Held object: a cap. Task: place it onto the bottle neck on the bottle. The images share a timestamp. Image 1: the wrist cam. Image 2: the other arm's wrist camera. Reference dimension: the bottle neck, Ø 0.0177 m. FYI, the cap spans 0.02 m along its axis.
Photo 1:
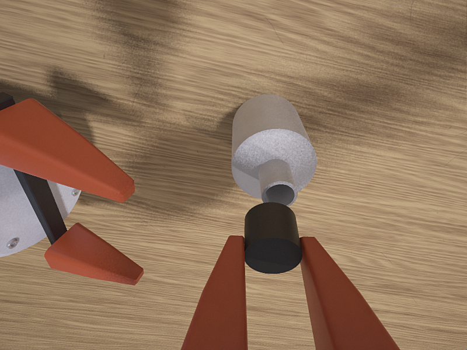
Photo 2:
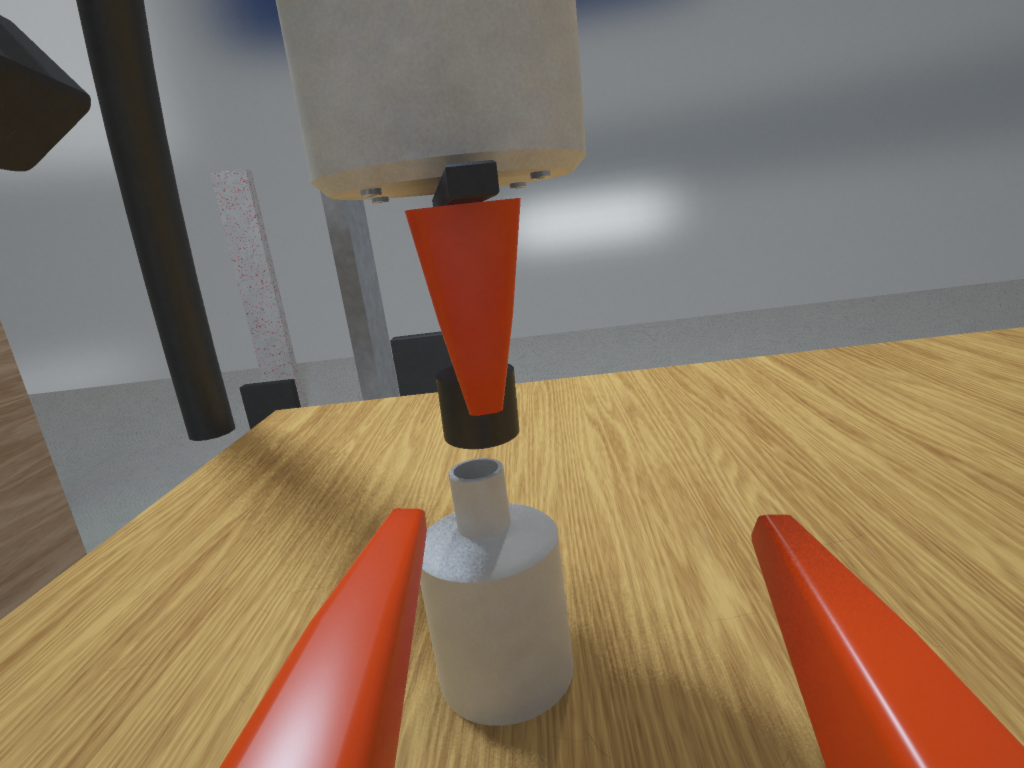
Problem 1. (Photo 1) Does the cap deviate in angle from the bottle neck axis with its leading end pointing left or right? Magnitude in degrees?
3° right
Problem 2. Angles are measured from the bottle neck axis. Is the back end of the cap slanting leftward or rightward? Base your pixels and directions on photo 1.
It slants leftward.
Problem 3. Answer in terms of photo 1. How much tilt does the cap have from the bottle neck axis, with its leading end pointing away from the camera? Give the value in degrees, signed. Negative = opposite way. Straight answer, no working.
-1
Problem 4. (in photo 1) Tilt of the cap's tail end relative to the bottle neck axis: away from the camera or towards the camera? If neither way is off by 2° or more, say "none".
none
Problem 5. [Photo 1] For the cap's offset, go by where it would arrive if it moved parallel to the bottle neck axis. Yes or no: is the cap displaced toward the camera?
No
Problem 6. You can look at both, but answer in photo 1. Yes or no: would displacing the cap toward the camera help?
Yes
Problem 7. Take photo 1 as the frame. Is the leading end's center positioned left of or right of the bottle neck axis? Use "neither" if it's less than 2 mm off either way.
left
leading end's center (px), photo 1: (270, 220)
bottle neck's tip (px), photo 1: (279, 196)
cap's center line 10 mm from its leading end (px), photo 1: (271, 237)
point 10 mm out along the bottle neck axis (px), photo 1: (282, 210)
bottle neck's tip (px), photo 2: (475, 468)
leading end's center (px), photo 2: (481, 433)
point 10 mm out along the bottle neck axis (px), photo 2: (471, 439)
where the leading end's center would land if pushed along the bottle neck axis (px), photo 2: (487, 474)
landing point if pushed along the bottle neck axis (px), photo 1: (267, 201)
